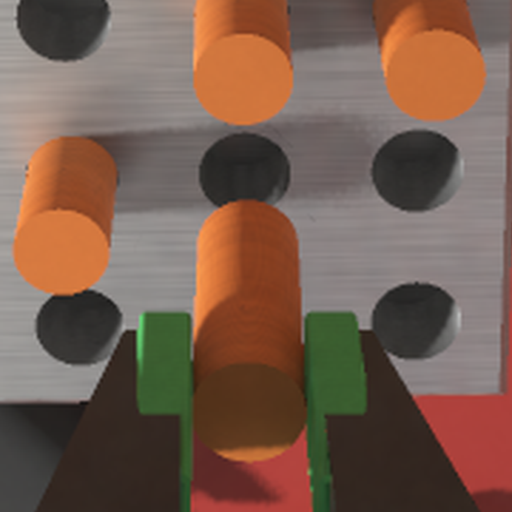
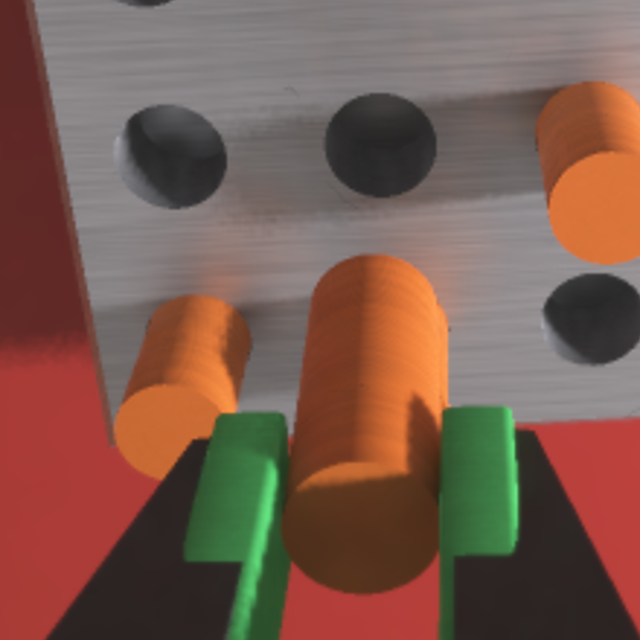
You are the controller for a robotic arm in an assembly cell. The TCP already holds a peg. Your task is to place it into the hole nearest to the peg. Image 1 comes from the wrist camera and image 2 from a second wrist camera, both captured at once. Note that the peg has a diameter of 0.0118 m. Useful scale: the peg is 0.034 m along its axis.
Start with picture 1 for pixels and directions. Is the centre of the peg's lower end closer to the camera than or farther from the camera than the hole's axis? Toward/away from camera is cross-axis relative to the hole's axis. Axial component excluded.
closer
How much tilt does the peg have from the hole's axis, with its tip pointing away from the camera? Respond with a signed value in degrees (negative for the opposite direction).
0
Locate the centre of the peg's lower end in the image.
[248, 245]
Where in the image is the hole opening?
[244, 174]
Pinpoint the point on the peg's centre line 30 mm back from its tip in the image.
[248, 391]
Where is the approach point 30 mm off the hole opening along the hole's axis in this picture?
[247, 294]
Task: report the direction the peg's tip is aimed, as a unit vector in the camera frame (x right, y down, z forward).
[0.02, -0.34, 0.94]
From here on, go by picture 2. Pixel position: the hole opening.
[380, 146]
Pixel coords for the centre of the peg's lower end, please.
[373, 311]
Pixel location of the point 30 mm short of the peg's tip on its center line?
[364, 499]
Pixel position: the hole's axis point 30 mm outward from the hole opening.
[369, 270]
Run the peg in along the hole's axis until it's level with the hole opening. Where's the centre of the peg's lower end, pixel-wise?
[383, 191]
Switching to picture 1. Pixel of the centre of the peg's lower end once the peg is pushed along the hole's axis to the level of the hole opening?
[245, 138]
